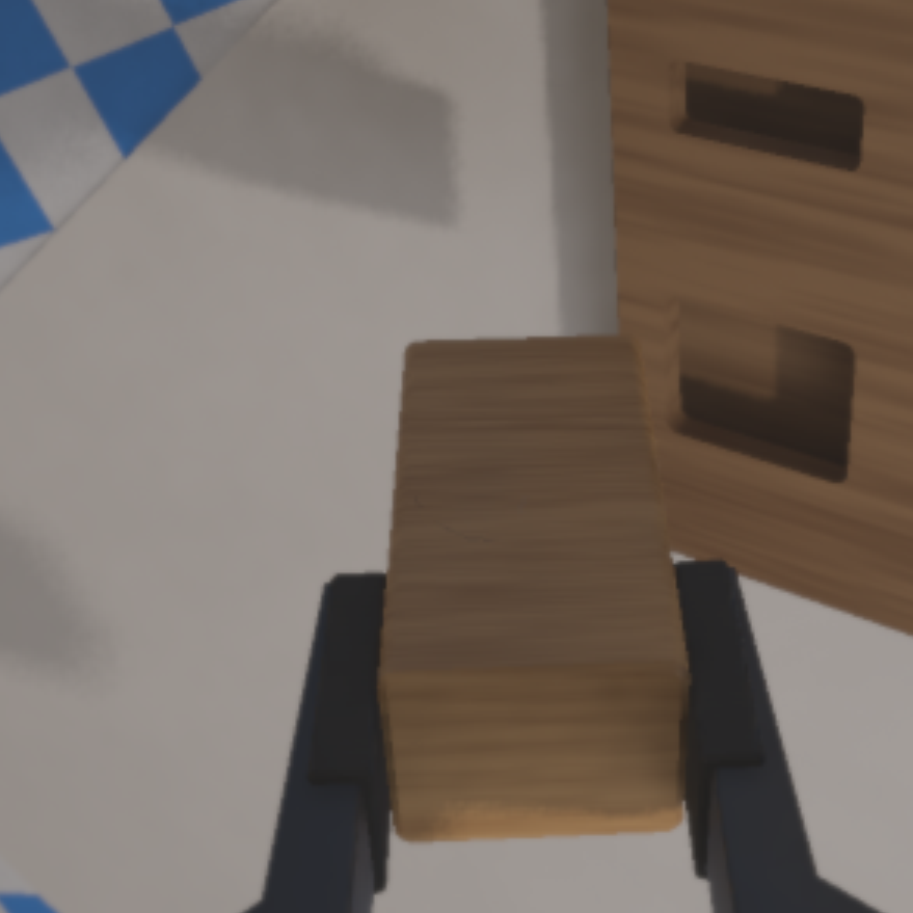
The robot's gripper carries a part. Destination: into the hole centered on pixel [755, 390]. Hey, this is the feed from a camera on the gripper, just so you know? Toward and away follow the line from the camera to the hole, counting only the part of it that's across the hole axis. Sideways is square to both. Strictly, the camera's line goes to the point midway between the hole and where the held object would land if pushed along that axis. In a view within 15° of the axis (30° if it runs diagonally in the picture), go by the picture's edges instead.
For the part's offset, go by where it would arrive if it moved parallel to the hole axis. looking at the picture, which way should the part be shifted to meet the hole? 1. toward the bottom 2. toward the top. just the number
1

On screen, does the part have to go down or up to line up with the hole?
Down

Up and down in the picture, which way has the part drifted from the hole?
Up

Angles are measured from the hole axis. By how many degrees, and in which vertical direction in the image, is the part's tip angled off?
26° up

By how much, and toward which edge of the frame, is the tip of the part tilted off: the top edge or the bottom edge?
26° toward the top edge

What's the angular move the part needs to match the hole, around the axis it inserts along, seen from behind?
2 degrees counterclockwise

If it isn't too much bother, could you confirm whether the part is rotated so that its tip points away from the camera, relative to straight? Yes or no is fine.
Yes
